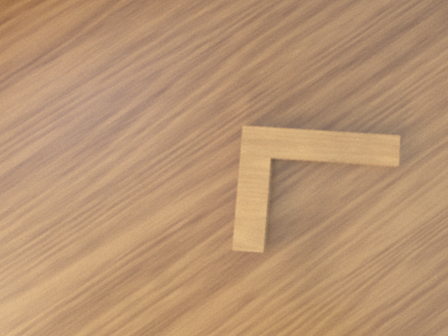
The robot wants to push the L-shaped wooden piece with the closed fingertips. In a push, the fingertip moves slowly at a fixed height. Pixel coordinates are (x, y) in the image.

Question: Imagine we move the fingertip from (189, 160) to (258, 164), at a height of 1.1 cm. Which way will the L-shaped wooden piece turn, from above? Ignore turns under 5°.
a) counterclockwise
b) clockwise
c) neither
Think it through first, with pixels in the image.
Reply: In the image, it goes mostly right.
The center of mass is at (295, 167).
The push's line passes through the center of mass.
Pushing right, through the center of mass, slides it with almost no turn.
Answer: c
